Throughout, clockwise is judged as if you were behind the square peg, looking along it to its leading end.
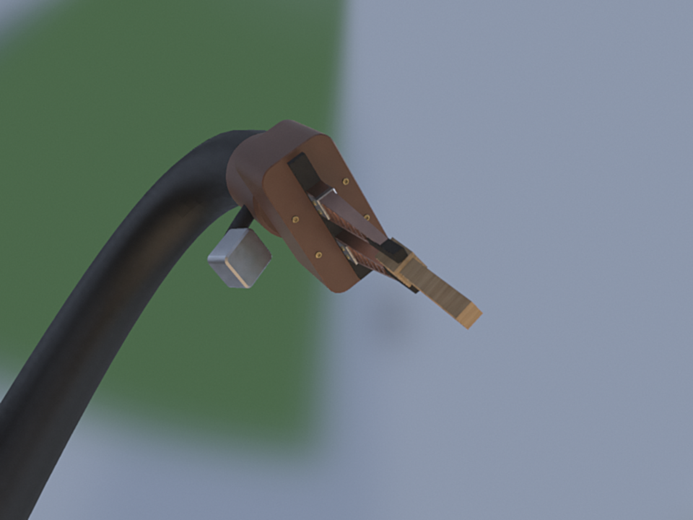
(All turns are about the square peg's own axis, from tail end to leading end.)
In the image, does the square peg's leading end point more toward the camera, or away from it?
toward

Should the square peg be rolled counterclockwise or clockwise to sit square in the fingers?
counterclockwise
